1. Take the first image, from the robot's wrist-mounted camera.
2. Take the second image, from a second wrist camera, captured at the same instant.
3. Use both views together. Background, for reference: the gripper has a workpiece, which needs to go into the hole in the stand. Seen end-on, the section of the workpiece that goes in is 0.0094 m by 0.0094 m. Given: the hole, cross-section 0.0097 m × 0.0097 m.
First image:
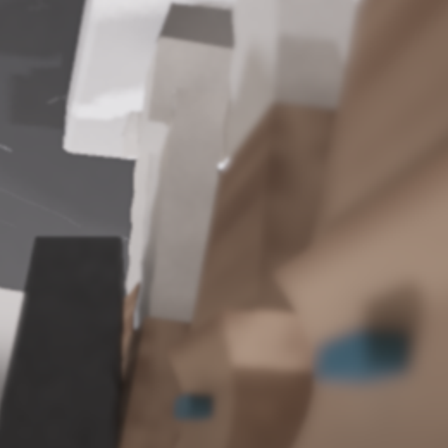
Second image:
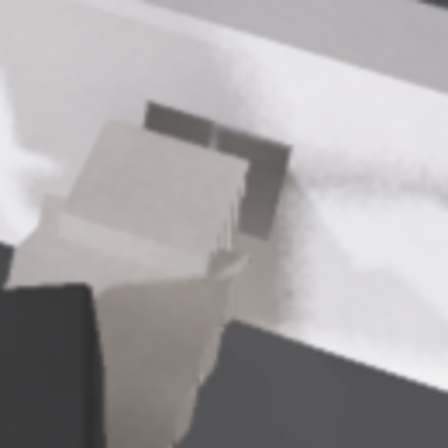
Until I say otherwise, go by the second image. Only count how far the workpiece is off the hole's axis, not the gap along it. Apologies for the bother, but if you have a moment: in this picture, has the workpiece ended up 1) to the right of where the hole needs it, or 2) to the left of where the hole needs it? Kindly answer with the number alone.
2

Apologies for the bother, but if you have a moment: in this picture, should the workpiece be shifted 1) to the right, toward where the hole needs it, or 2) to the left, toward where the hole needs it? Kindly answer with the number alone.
1

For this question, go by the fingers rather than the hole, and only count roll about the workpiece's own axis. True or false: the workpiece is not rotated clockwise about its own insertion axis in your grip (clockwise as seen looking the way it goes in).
False

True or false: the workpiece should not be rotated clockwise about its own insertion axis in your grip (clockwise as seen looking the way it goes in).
True

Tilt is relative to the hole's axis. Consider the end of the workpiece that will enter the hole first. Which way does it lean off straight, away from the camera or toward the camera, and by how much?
Away from the camera, 3.1°

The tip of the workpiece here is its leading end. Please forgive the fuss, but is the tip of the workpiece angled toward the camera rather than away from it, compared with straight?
No
